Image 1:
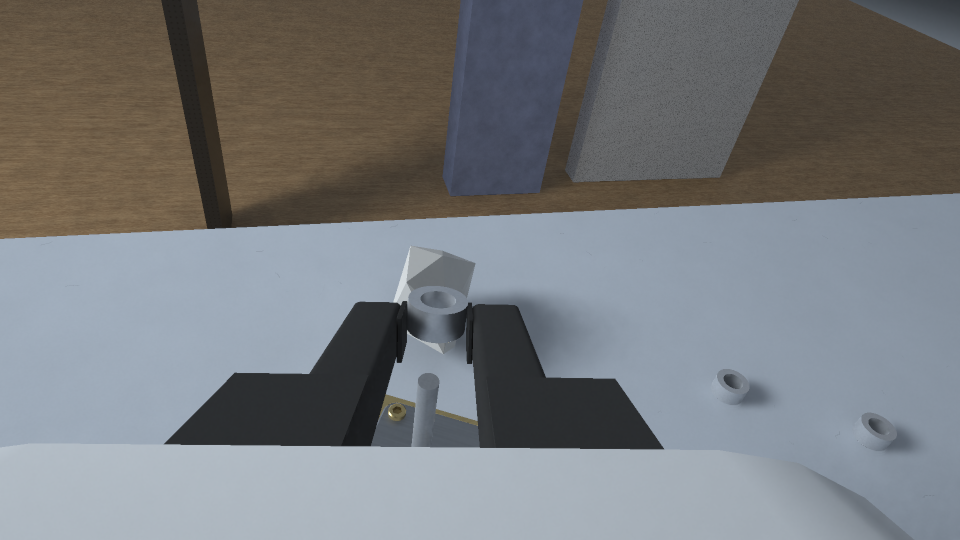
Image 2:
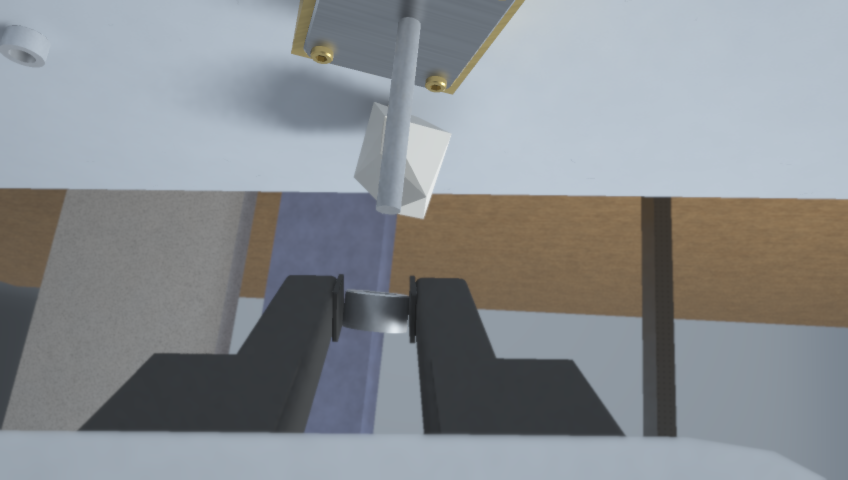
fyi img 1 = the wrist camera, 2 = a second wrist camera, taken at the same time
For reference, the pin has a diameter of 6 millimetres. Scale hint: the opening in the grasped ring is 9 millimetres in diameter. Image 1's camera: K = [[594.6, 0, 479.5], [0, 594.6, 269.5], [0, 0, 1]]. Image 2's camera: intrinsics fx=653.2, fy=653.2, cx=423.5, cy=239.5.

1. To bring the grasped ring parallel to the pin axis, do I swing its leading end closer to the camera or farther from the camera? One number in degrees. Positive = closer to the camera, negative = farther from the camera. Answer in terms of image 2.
-15

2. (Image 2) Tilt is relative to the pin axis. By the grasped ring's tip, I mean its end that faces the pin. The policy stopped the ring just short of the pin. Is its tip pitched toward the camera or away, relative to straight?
Its tip is pitched toward the camera.

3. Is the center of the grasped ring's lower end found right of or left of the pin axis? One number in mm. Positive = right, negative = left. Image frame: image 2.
-0.2

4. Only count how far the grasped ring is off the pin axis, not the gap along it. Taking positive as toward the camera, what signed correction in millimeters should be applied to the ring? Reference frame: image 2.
+0.8 mm
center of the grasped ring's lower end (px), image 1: (435, 328)
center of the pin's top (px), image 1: (428, 381)
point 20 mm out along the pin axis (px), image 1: (434, 331)
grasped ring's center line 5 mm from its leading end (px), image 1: (437, 311)
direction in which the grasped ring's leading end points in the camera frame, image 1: [-0.12, 0.90, 0.42]
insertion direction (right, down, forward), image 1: [-0.13, 0.76, 0.63]
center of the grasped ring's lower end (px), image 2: (378, 292)
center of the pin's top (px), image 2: (388, 210)
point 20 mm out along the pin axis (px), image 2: (379, 290)
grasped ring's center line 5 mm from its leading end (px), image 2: (375, 314)
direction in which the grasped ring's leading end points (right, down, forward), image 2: [0.10, -0.99, 0.05]
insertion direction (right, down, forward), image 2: [0.09, -0.95, 0.30]
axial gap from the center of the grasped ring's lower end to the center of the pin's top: 20.4 mm
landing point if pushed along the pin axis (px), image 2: (387, 211)
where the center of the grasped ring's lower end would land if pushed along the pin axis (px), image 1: (429, 379)
